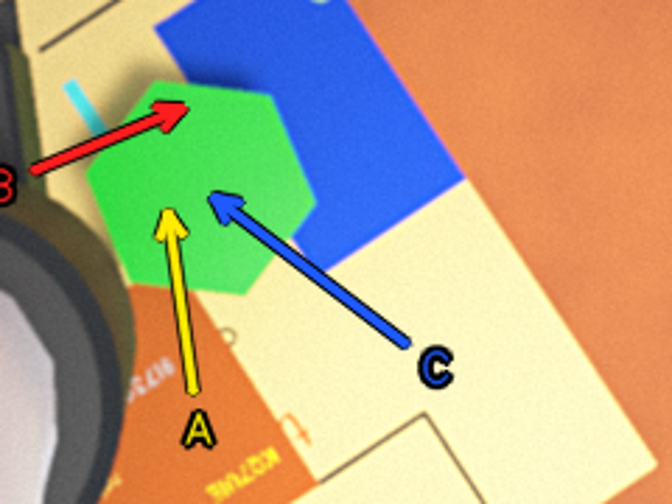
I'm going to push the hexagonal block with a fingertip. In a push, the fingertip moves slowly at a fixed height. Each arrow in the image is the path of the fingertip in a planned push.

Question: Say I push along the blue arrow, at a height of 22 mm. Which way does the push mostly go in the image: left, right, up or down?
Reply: left

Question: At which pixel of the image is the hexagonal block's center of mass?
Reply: (199, 186)

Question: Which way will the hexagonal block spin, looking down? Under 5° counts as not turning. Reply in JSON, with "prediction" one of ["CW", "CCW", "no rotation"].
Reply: {"prediction": "no rotation"}
